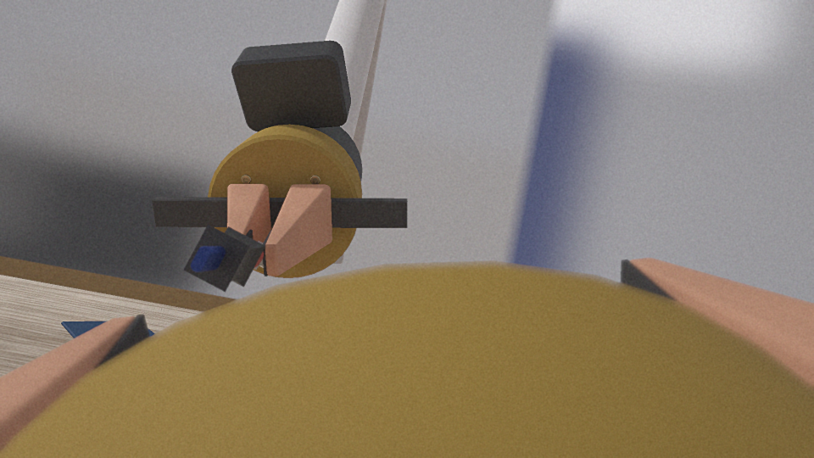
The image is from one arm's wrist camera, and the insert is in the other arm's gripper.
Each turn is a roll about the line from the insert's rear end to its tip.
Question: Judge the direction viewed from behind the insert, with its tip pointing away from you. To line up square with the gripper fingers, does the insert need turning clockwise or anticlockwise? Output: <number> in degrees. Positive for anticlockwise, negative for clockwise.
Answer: -27

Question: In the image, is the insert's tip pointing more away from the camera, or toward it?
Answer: Toward

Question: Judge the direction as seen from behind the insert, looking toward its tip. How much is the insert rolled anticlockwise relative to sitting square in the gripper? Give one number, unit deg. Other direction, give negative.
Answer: 27
